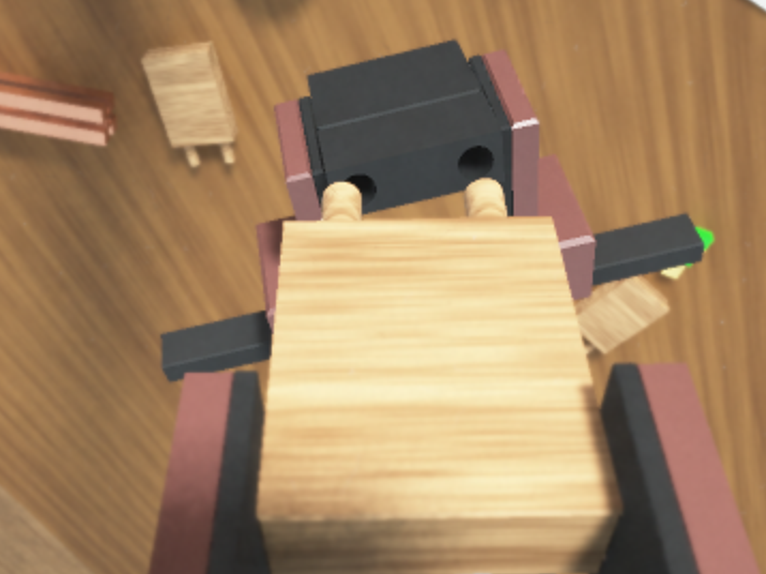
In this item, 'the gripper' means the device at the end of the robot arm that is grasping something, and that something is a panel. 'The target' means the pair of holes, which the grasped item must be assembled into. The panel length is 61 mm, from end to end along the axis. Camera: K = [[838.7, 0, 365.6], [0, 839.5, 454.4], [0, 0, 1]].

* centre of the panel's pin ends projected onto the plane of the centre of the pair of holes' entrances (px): [390, 127]
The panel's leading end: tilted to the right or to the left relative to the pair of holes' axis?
right
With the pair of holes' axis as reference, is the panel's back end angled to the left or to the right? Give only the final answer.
left
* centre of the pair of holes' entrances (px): [416, 176]
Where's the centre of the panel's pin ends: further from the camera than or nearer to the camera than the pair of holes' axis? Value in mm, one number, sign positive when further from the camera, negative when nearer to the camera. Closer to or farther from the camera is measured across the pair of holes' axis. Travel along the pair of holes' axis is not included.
-10.2
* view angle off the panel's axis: 34°
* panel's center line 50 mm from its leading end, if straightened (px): [491, 443]
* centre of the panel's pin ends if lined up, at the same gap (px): [440, 246]
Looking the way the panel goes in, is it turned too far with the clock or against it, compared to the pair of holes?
With it
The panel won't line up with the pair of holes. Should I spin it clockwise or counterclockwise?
Spin it 9° counterclockwise.
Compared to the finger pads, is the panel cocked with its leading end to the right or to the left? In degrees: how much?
0°
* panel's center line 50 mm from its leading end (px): [430, 461]
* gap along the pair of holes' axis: 21.0 mm
